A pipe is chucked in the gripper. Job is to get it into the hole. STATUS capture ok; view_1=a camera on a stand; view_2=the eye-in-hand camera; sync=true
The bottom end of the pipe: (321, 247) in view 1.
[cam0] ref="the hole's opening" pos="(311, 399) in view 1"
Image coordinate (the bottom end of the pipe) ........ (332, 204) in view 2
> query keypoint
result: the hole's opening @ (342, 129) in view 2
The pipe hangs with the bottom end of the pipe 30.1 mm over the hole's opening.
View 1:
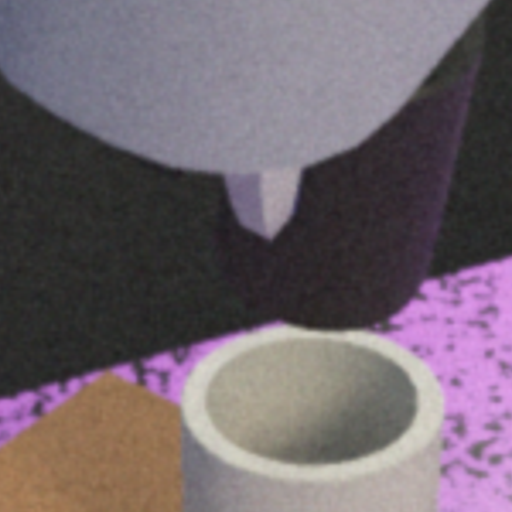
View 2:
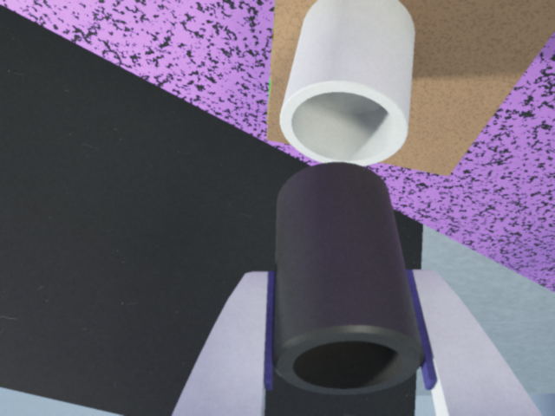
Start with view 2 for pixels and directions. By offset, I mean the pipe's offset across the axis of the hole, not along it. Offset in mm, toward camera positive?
2 mm
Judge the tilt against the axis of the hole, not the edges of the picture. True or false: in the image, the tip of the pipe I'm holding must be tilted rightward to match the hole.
True
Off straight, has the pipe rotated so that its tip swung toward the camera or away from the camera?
Away from the camera
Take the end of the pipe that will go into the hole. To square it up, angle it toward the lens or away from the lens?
Toward the lens
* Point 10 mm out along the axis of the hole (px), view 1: (312, 348)
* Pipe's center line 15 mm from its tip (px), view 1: (333, 181)
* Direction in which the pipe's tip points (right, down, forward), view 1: [-0.08, 0.59, 0.81]
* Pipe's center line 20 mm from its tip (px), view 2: (337, 258)
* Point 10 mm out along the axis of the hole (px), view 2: (338, 153)
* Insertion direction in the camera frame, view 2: [0.19, -0.86, 0.48]
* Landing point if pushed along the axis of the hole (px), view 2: (345, 126)
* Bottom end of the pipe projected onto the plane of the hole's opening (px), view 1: (319, 405)
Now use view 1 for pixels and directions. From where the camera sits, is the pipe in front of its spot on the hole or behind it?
in front
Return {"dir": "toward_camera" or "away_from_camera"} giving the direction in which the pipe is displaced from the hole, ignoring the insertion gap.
{"dir": "toward_camera"}
